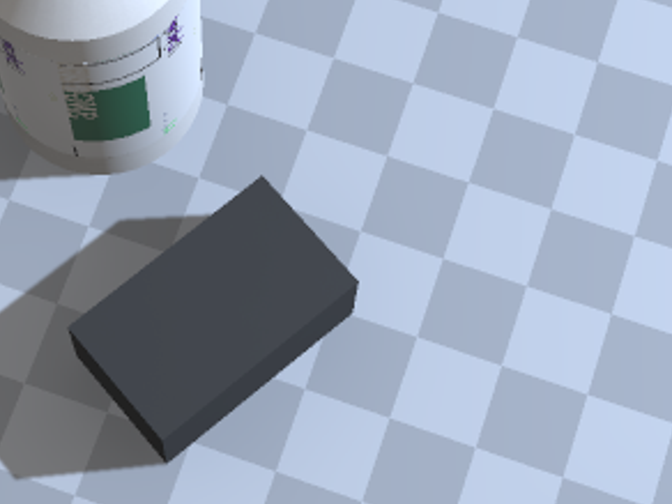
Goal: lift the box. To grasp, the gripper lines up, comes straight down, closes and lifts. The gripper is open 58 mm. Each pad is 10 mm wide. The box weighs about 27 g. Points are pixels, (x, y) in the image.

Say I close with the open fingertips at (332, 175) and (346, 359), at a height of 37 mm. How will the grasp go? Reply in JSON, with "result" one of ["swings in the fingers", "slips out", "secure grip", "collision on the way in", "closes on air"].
{"result": "closes on air"}
